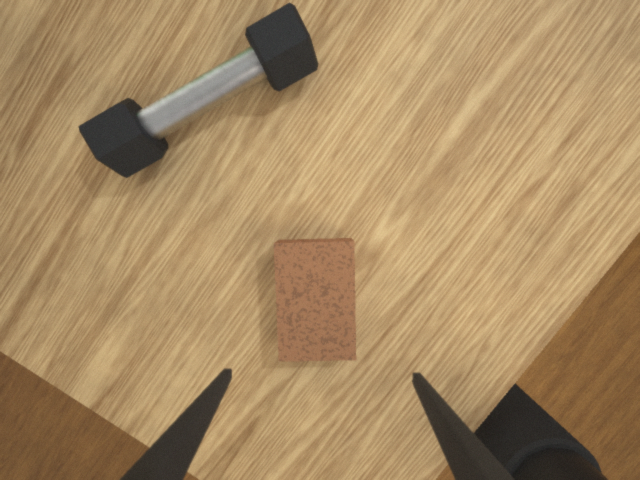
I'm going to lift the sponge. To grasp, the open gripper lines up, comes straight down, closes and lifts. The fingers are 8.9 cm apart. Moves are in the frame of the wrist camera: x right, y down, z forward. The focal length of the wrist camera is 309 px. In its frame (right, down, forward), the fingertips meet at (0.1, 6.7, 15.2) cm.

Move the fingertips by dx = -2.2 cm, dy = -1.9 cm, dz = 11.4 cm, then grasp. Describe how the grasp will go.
A finger hits the sponge on the way in.

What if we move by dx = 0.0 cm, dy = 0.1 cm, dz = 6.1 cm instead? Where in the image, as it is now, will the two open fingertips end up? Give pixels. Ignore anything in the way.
(257, 336) and (385, 339)

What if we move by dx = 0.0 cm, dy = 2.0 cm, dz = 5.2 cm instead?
(254, 369) and (388, 372)
